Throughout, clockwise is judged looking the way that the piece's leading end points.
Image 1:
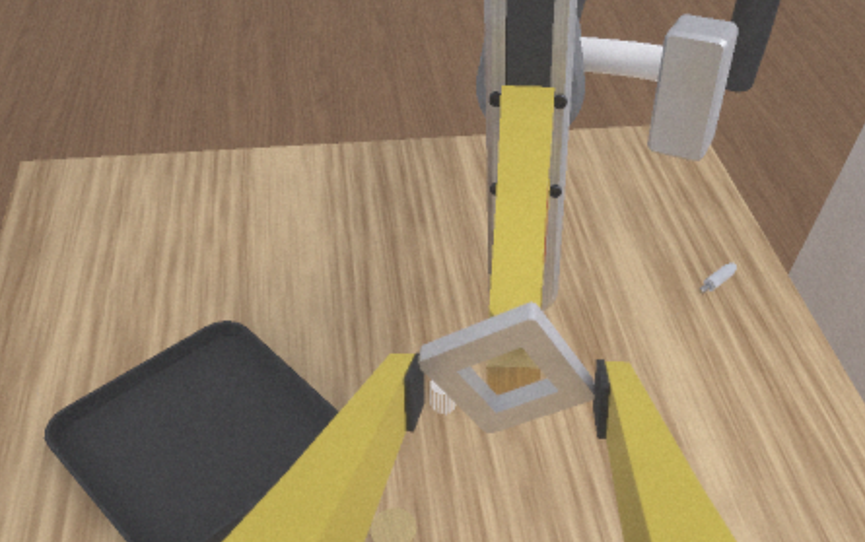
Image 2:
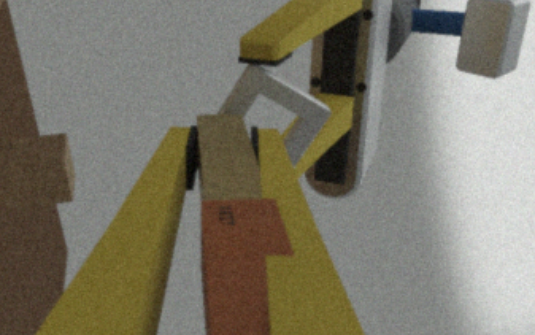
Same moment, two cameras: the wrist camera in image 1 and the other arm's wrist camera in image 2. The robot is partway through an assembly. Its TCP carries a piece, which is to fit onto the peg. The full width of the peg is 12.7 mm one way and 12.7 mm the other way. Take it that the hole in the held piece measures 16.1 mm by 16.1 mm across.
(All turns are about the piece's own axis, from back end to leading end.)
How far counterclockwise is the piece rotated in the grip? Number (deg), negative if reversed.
31

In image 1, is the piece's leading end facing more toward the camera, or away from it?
away

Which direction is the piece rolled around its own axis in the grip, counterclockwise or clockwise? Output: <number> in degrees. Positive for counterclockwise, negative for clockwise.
31
